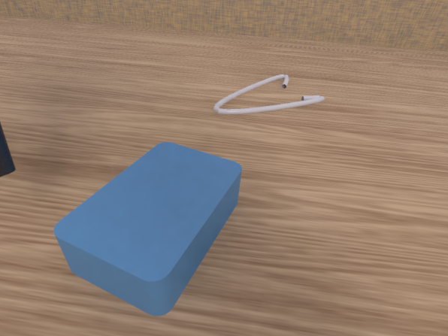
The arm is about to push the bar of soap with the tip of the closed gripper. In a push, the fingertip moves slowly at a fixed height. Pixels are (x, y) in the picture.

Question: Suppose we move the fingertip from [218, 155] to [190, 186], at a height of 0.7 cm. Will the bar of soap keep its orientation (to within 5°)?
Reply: Yes
